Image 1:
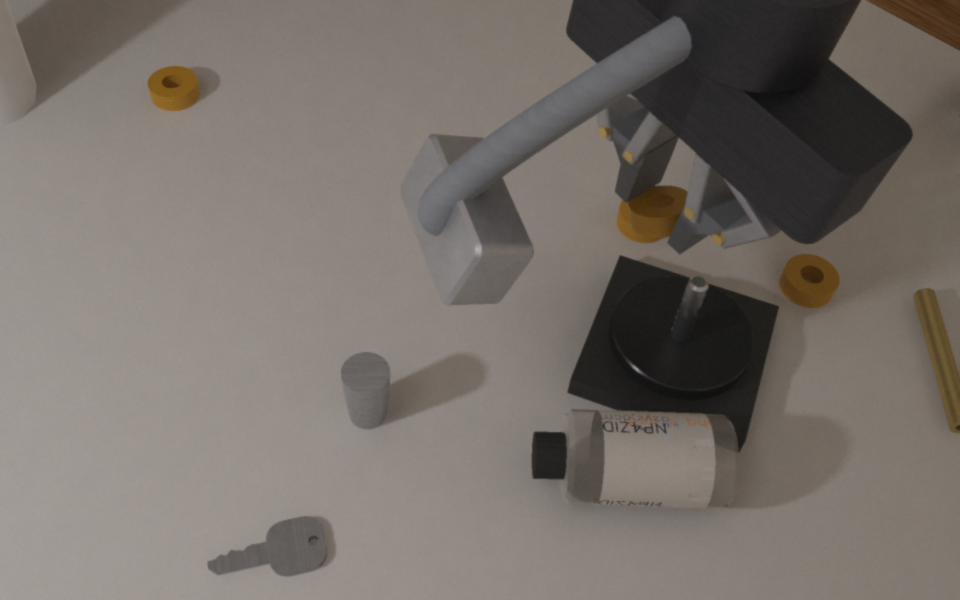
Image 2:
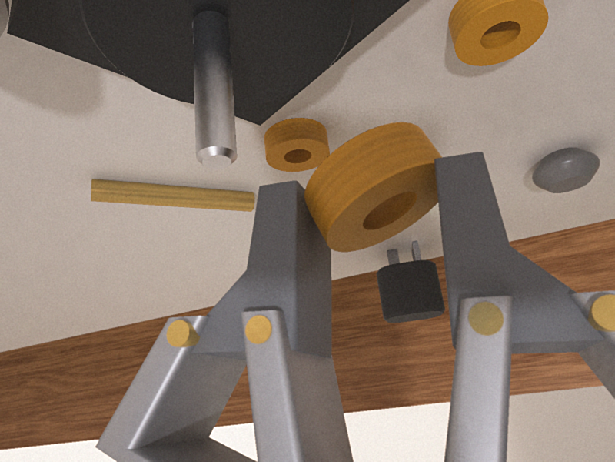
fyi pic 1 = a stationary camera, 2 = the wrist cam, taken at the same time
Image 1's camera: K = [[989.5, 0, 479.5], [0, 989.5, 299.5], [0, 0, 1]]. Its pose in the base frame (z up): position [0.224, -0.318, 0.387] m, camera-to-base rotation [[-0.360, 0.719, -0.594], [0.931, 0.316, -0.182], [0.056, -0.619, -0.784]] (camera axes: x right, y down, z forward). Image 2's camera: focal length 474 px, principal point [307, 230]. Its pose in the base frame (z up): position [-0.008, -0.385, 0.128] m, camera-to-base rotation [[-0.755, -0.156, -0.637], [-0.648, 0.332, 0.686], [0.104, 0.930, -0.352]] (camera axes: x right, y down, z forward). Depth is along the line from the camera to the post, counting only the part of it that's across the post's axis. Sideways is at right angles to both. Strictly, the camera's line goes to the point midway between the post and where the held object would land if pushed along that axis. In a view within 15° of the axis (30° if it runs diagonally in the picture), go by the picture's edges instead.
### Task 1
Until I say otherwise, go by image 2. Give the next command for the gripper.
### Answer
Tilt the held component's rear end 19 degrees to the left and 6 degrees further from the camera, pivoting on its leading end. Shift the held component 0.029 m to the left and 0.004 m further from the camera. Then slide it straight on.
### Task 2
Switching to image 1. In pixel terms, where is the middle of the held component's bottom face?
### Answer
[661, 221]
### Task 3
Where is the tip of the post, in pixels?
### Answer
[699, 281]
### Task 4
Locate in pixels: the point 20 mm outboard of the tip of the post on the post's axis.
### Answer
[710, 249]
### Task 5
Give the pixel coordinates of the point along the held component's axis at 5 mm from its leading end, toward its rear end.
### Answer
[660, 211]
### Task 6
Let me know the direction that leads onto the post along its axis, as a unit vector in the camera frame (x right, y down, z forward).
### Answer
[-0.06, 0.62, 0.78]
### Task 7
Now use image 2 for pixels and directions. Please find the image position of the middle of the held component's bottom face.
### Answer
[364, 171]
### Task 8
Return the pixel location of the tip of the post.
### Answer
[216, 162]
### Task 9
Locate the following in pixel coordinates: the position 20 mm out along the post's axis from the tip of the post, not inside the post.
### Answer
[220, 254]
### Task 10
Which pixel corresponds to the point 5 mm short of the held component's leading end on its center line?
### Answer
[377, 191]
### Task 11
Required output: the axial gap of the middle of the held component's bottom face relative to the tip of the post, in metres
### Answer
0.008 m
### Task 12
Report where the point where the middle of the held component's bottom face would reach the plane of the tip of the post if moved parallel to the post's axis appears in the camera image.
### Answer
[358, 137]
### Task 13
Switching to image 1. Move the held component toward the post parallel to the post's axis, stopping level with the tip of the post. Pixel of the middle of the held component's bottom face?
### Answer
[657, 233]
